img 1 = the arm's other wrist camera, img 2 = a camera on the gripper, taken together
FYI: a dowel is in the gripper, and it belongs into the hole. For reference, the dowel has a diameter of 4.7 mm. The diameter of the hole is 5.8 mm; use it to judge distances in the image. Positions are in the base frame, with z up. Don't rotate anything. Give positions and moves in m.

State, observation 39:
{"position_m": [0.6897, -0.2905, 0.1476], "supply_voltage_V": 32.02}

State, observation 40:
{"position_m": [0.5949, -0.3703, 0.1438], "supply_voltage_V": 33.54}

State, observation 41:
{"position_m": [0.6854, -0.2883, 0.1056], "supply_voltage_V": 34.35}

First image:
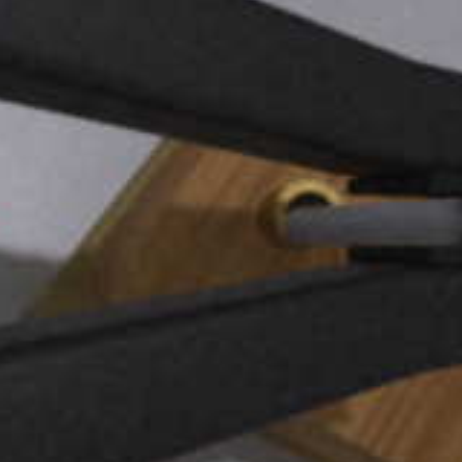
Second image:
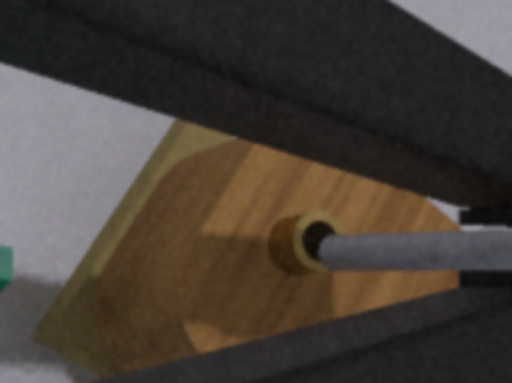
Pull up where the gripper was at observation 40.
[0.5949, -0.3703, 0.1438]
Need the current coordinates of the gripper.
[0.6854, -0.2883, 0.1056]
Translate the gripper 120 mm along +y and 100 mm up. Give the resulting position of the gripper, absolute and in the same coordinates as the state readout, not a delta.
[0.6854, -0.1683, 0.2056]
